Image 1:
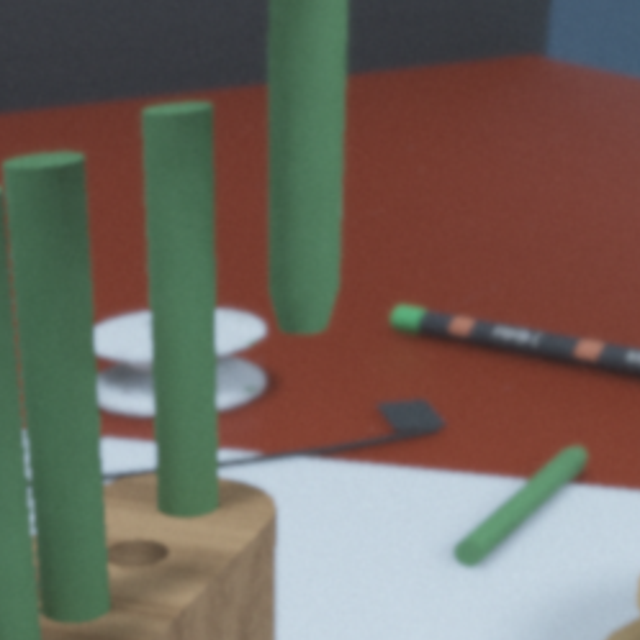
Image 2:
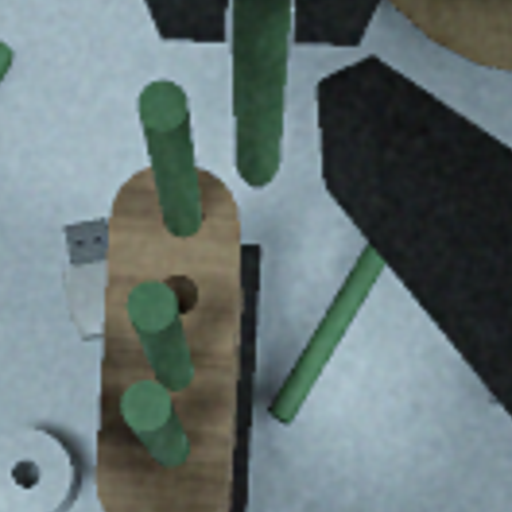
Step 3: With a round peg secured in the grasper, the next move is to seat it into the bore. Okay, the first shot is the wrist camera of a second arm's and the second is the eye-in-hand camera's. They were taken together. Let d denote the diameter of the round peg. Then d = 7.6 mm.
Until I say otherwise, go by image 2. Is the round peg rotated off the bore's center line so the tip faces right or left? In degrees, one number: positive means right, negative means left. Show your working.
Tip at (257, 173)
50 mm back along its center line: (260, 9)
If it were straight, that would be at (260, 9)
The difference has a component of 0.0 px left
At about 8.1 px/mm, that's 0.0 / 8.1 = 0.0 mm
Its top leans asin(0.0 / 50) = 0° that way
Answer: 0
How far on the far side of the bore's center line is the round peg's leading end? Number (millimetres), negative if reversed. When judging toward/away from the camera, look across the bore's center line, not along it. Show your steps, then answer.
Image 2: tip at (257, 173), bore at (178, 294)
Image 1: tip at (302, 327), bore at (135, 553)
Let g be the gap along the axis, d the offset away from image 2's camera, and s the offset to the right in image 2
s ≈ 16.5 mm
In image 2 it looks 16.4 mm out along the axis: 0.28 g + 0.95 d - 0.13 s = 16.4
In image 1 it looks 24.0 mm out along the axis: 0.91 g + 0.39 d - 0.13 s = 24.0
Solving: g = 23.3 mm, d = 12.7 mm
Answer: 12.7
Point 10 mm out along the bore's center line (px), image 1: (131, 472)
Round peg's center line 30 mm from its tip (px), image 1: (307, 33)
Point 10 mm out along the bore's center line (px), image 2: (174, 279)
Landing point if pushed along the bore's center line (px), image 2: (256, 221)
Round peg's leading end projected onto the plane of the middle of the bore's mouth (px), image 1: (299, 519)
